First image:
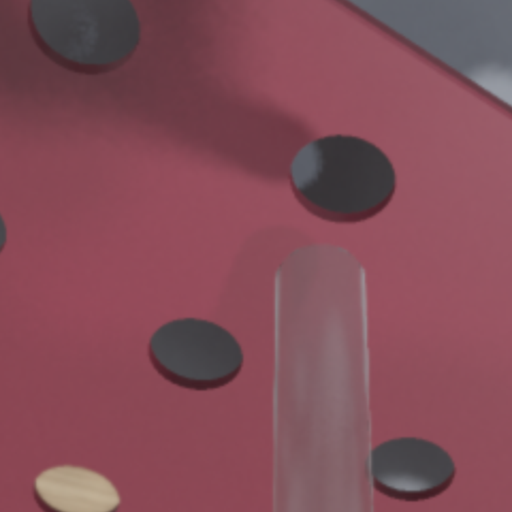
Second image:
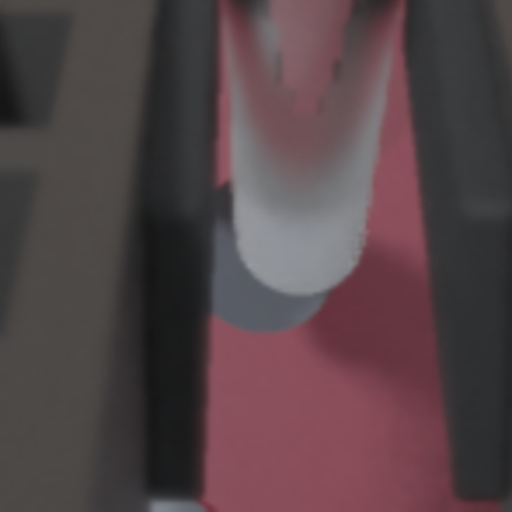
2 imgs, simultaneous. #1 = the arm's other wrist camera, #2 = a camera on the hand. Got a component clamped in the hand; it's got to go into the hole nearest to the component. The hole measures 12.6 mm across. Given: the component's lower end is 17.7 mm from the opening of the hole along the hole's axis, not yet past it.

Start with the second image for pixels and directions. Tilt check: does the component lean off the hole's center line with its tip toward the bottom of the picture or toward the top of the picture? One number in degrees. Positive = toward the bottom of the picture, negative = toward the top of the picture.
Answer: +6
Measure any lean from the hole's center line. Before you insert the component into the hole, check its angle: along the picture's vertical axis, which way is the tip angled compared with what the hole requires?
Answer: Down
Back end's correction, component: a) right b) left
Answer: a
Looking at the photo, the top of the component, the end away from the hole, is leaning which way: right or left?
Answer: left
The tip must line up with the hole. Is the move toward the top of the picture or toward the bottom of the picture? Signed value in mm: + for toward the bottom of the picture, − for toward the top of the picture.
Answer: 0
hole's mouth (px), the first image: [342, 180]
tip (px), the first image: [320, 273]
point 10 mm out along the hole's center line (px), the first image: [335, 232]
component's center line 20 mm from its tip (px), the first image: [321, 411]
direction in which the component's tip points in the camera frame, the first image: [0.00, -0.80, 0.60]
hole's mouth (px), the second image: [263, 251]
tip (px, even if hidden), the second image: [300, 229]
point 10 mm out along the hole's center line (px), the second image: [275, 237]
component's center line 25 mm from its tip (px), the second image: [304, 146]
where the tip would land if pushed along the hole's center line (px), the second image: [277, 254]
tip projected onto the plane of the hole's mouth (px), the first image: [333, 178]
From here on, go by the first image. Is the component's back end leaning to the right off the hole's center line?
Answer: yes
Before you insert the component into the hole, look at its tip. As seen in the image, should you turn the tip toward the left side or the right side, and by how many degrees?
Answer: The right side, 6 degrees
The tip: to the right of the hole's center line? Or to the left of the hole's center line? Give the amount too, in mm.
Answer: left, 1 mm
